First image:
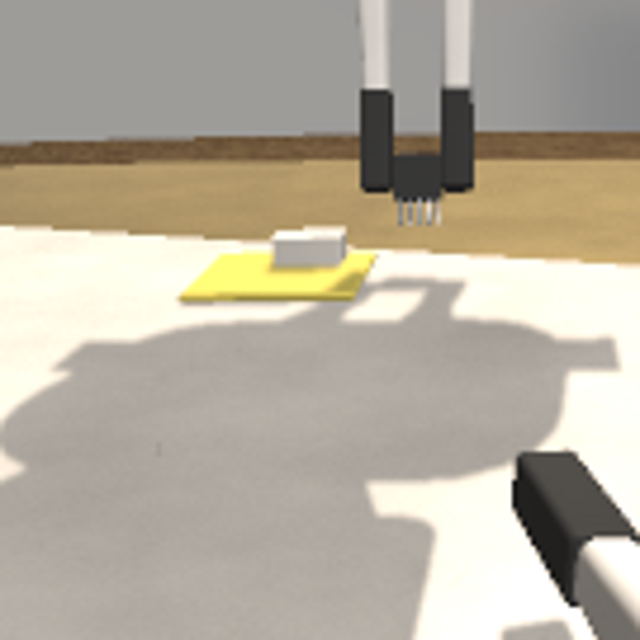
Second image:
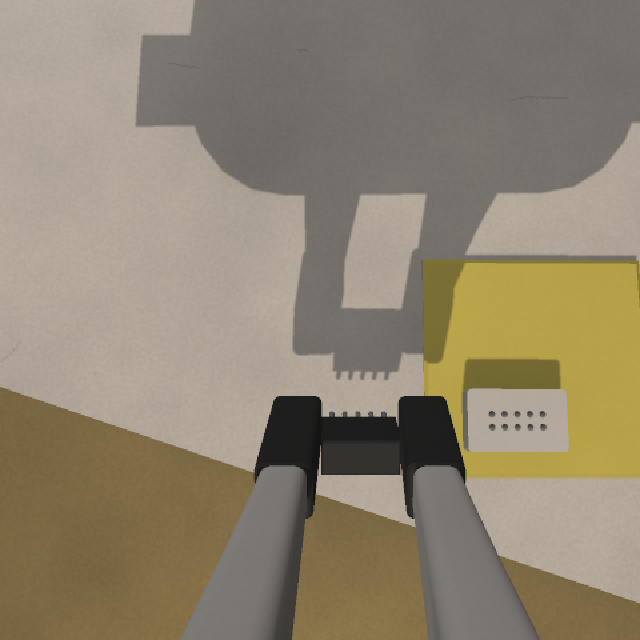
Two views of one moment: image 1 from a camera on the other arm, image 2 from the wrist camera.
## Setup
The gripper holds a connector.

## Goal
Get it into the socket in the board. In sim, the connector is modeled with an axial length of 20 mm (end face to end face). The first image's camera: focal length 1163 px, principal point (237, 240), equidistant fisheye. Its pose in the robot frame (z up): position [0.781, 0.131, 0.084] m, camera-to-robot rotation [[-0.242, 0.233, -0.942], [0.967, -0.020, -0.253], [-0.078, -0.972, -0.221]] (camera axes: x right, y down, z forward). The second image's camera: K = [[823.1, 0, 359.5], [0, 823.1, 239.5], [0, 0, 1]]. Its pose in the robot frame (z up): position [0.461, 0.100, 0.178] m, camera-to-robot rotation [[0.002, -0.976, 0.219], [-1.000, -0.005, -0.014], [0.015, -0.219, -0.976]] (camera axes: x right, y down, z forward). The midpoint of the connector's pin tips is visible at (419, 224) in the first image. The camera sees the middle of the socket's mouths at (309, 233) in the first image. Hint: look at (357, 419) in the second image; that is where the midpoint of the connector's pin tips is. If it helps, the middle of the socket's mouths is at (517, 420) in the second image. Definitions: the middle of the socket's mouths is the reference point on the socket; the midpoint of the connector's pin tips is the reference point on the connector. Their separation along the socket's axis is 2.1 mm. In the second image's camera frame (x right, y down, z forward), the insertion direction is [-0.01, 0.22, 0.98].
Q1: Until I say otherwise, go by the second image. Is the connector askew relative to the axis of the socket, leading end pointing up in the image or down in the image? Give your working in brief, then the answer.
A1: Leading end at (357, 419)
20 mm back along its center line: (361, 458)
If it were straight, that would be at (359, 419)
The difference has a component of 39.3 px down in the image
At about 5.98 px/mm, that's 39.3 / 5.98 = 6.6 mm
Its rear end leans asin(6.6 / 20) = 19° that way, so its leading end points up in the image
=> up

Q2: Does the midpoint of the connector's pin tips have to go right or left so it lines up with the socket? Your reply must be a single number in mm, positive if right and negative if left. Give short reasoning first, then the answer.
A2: Leading end at (357, 419), socket at (517, 420)
Gap along the axis ≈ 2.1 mm
Pushed straight in, it lands at (357, 419)
Its miss has a component of 160.1 px left
Scale that way ≈ 5.03 px/mm
Offset = 160.1 / 5.03 = 31.8 mm
=> 31.8

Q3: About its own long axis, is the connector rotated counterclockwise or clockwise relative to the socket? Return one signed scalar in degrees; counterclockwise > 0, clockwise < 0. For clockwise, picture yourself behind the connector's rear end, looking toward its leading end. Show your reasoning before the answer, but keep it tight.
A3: Across its leading end, its midline runs from (329, 419) to (386, 419)
Matched to the socket, that would run from (329, 419) to (386, 419)
So it's rolled about 0°
=> 0
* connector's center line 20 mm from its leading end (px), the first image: (417, 155)
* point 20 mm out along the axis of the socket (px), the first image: (304, 165)
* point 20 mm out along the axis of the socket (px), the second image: (540, 419)
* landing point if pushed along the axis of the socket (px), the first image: (419, 231)
